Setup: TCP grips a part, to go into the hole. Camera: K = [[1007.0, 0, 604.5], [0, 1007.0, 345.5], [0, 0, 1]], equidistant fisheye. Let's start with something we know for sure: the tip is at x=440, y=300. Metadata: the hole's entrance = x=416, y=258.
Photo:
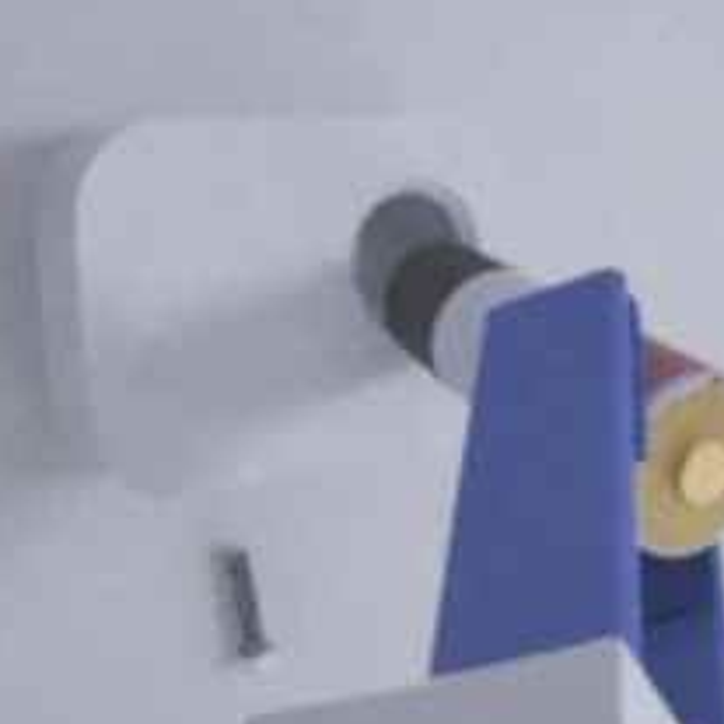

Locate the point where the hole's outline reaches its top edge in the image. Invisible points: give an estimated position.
x=426, y=191
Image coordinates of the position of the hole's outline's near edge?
x=360, y=249
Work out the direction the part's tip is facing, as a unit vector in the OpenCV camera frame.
[-0.51, -0.28, 0.82]
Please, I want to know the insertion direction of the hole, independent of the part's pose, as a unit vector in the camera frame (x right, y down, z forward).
[-0.72, -0.13, 0.69]
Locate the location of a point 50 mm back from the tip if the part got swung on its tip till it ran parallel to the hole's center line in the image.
x=710, y=345
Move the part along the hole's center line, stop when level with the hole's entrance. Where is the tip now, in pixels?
x=430, y=298
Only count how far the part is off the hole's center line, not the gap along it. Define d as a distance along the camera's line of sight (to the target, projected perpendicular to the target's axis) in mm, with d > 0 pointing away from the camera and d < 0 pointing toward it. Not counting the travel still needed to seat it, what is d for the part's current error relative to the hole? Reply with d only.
3.6
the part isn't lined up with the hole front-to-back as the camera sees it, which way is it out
back, away from the camera
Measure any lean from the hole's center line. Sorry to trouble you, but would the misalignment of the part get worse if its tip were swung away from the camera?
Yes
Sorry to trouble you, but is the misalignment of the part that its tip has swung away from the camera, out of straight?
Yes
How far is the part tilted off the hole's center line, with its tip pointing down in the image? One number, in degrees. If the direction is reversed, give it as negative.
-10
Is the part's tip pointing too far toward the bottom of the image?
No
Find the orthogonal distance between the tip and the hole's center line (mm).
6.7 mm
